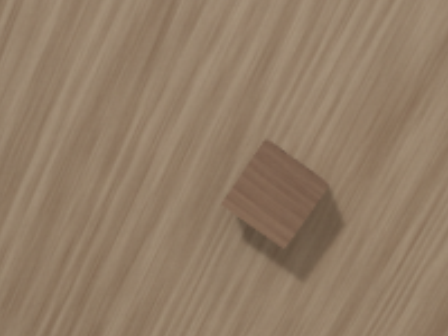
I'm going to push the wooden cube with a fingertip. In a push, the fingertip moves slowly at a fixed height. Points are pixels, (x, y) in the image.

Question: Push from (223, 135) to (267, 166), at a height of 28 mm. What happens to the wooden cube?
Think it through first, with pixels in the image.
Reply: In the image, it goes mostly right.
The center of mass is at (277, 193).
The push's line passes above the center of mass.
Pushing right, above the center of mass, turns it clockwise.
Answer: It slides, and turns clockwise by about 25° (seen from above).
